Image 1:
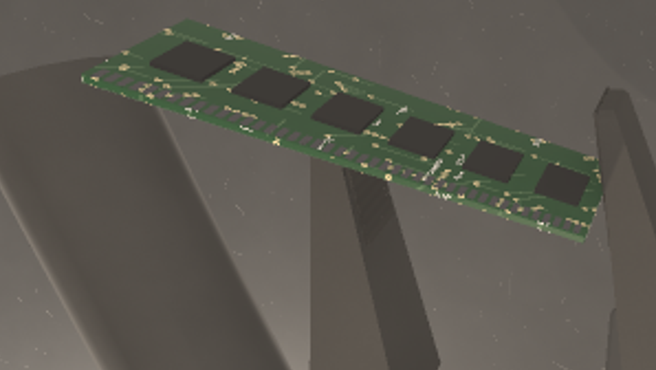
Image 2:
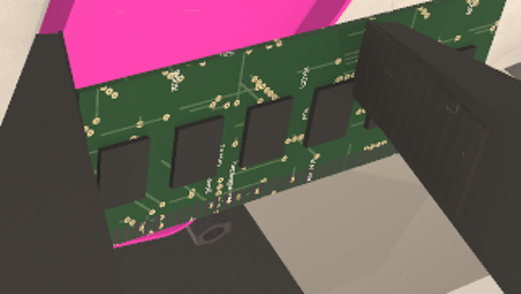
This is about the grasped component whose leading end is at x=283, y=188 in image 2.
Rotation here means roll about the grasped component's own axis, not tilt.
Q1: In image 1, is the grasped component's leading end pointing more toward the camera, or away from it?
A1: Toward
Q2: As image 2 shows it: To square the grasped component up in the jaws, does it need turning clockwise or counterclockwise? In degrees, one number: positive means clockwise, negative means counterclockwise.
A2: 20.7
